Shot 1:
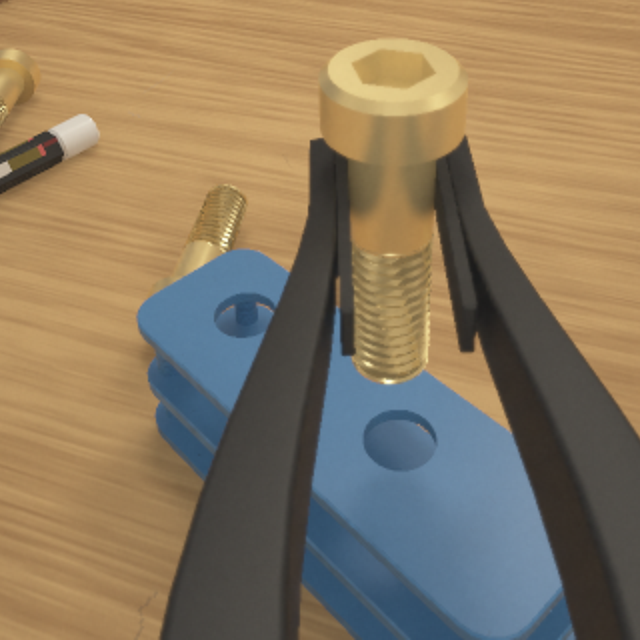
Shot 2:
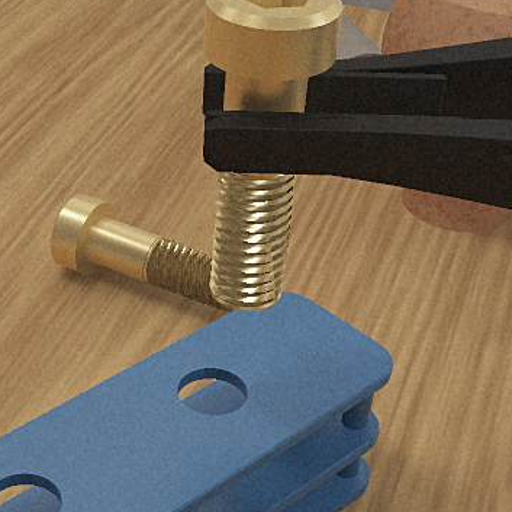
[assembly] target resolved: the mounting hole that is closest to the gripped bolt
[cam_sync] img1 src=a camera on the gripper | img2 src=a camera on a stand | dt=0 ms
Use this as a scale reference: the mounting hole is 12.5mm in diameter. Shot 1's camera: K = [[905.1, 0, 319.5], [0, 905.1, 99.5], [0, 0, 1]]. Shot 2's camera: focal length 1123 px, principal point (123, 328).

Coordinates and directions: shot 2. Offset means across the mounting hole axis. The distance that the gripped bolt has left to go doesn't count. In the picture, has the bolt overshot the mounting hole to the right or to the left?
It has overshot to the right.

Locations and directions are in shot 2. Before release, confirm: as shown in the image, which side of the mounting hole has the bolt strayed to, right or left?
Right

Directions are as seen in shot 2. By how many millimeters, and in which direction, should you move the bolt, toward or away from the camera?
1.9 mm away from the camera

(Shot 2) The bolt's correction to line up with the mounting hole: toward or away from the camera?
Away

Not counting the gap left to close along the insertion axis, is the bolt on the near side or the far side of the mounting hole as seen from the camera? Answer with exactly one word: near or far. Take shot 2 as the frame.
near
